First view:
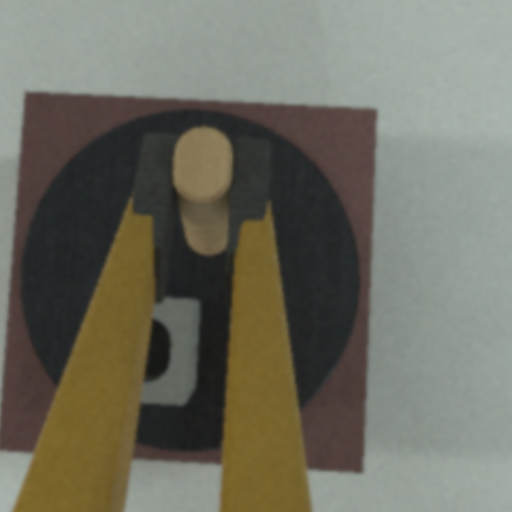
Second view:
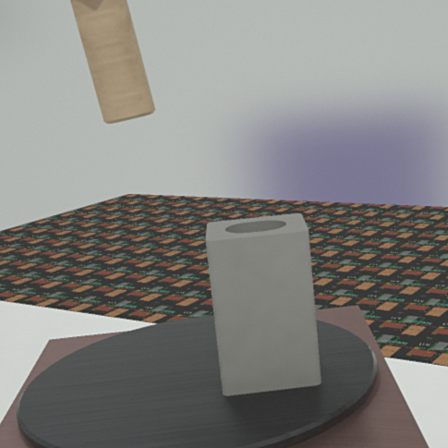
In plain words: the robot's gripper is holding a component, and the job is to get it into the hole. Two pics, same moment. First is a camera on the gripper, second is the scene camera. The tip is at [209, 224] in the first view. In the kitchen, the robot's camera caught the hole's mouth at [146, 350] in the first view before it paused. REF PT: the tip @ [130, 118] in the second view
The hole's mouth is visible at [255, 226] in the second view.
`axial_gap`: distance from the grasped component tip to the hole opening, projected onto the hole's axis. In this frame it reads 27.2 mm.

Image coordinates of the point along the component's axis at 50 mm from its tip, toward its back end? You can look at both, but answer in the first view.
[202, 165]

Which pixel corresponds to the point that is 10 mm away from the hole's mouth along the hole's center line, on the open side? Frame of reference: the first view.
[142, 352]

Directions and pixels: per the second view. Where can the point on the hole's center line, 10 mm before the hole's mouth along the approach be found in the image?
[251, 185]

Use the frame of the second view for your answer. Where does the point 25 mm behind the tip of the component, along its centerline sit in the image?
[103, 16]

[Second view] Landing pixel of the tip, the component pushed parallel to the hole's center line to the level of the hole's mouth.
[144, 225]

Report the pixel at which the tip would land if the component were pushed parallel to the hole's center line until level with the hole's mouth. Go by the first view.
[213, 231]

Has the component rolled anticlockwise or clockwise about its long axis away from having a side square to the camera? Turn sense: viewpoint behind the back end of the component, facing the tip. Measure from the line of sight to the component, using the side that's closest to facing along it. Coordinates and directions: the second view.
Clockwise

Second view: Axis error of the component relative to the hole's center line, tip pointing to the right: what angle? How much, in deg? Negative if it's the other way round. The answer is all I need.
8

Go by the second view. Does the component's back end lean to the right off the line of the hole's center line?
No

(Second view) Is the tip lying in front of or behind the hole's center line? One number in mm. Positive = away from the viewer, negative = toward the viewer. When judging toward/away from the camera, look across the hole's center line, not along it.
15.4
